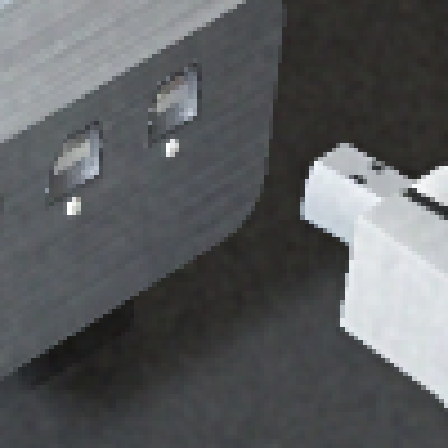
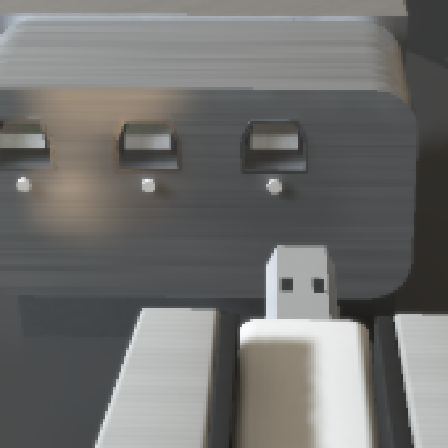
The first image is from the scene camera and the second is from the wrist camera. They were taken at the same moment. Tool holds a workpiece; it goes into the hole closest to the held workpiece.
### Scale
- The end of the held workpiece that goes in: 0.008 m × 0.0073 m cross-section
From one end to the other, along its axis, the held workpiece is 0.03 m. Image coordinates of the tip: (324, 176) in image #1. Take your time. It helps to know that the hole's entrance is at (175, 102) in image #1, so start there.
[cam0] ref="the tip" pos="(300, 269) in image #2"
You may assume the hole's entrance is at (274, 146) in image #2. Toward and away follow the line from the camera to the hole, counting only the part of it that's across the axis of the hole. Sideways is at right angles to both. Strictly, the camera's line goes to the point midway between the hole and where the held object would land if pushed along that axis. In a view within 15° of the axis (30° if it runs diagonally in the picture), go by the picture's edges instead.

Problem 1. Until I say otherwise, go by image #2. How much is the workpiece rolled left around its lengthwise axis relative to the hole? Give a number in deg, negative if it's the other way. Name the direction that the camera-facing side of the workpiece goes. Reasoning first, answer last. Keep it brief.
Across its tip, its midline runs from (266, 268) to (334, 270)
Matched to the hole, that would run from (266, 269) to (334, 269)
So it's rolled about 1° right
Answer: -1
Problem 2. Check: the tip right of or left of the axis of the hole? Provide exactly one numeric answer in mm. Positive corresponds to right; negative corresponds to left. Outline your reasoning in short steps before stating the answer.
Tip at (300, 269), hole at (274, 146)
Gap along the axis ≈ 19.9 mm
Pushed straight in, it lands at (298, 155)
Its miss has a component of 23.8 px right
Scale that way ≈ 7.12 px/mm
Offset = 23.8 / 7.12 = 3.3 mm
Answer: 3.3
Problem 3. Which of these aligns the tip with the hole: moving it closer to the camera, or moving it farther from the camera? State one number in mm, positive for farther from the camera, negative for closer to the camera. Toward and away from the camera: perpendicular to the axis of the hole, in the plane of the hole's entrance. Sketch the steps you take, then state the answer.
Image #2: tip at (300, 269), hole at (274, 146)
Image #1: tip at (324, 176), hole at (175, 102)
Let g be the gap along the axis, d the offset away from image #2's camera, and s the offset to the right in image #2
s ≈ 3.3 mm
In image #2 it looks 13.4 mm out along the axis: 0.61 g + 0.79 d - 0.02 s = 13.4
In image #1 it looks 19.1 mm out along the axis: 0.87 g + 0.32 d + 0.37 s = 19.1
Solving: g = 19.9 mm, d = 1.6 mm
Answer: -1.6
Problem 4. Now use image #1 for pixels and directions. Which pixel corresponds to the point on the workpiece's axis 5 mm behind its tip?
(359, 196)
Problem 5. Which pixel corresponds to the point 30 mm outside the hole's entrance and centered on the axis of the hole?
(377, 217)
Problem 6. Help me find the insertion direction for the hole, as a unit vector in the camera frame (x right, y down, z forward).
[-0.67, -0.36, 0.65]
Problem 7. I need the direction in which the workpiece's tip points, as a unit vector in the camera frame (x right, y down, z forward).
[-0.67, -0.36, 0.65]
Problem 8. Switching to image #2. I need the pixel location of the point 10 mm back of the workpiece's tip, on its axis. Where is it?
(302, 346)
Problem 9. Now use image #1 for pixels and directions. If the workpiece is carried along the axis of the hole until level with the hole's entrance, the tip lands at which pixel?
(192, 101)
